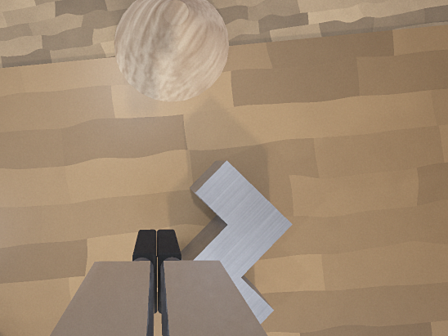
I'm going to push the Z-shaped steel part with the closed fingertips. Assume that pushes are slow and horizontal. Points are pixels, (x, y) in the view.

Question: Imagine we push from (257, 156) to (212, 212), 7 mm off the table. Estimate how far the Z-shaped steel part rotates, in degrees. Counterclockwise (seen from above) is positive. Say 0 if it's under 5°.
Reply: 24
